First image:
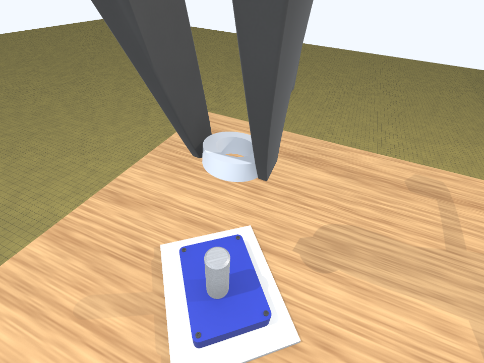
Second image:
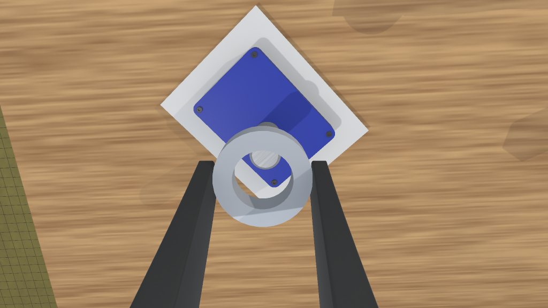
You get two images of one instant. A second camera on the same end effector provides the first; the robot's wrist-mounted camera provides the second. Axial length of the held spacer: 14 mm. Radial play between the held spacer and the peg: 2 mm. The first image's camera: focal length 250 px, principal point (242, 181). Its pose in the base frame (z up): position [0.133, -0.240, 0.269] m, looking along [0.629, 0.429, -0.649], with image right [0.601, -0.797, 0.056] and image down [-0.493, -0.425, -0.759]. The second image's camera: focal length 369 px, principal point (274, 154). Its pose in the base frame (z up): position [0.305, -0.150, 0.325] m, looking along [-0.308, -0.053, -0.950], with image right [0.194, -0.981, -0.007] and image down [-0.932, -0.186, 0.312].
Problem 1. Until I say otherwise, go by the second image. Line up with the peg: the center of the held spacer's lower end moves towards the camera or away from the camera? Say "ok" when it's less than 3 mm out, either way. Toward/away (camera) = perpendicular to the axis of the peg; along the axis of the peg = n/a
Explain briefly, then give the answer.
The second image: leading end at (263, 171), peg at (265, 155)
The first image: leading end at (233, 163), peg at (217, 256)
Let g be the gap along the axis, d the offset away from the second image's camera, and s the offset to the right in the second image
s ≈ -0.3 mm
In the second image it looks 7.5 mm out along the axis: 0.32 g + 0.95 d = 7.5
In the first image it looks 61.1 mm out along the axis: 0.54 g - 0.67 d - 0.5 s = 61.1
Solving: g = 86.5 mm, d = -21.2 mm
Final answer: away
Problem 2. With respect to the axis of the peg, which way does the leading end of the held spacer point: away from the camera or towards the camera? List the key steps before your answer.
Leading end at (263, 171)
10 mm back along its center line: (262, 178)
If it were straight, that would be at (262, 179)
The difference has a component of 1.9 px towards the camera
At about 2.12 px/mm, that's 1.9 / 2.12 = 0.9 mm
Its back end leans asin(0.9 / 10) = 5° that way, so its leading end points away from the camera
Final answer: away
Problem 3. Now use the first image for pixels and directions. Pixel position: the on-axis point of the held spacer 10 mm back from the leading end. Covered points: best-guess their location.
(235, 150)
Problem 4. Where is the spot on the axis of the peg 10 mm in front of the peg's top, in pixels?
(217, 249)
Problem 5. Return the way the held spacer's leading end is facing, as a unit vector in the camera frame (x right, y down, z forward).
[-0.12, 0.79, 0.60]
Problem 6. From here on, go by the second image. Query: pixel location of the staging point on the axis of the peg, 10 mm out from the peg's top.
(264, 160)
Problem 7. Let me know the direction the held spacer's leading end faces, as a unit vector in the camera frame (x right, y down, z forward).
[-0.02, -0.23, 0.97]
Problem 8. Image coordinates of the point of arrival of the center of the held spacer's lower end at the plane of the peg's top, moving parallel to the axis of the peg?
(267, 126)
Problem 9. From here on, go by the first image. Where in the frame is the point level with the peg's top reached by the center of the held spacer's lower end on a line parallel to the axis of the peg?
(230, 239)
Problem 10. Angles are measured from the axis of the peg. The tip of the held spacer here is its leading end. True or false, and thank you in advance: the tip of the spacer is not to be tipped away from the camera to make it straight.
False
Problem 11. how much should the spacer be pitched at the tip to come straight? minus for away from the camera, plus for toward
-3°
